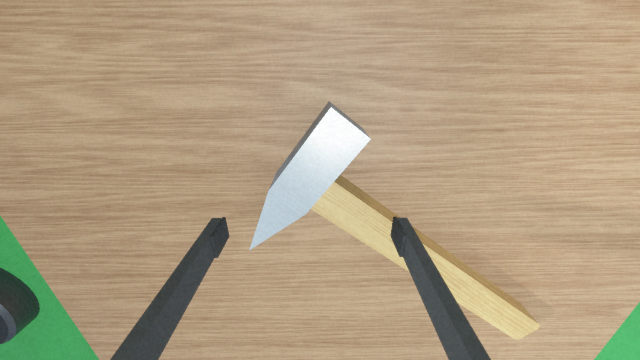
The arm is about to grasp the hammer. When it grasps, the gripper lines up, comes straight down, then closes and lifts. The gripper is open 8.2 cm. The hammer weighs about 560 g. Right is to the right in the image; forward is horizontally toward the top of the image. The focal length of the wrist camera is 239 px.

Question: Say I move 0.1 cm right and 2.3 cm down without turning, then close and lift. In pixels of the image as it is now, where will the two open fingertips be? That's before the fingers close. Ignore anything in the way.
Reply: (242, 202) and (381, 202)

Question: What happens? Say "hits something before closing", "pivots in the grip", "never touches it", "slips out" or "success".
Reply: never touches it

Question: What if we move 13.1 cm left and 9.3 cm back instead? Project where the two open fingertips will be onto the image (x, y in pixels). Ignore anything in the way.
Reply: (53, 343) and (177, 342)

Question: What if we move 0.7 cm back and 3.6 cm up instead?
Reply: (197, 300) and (415, 299)
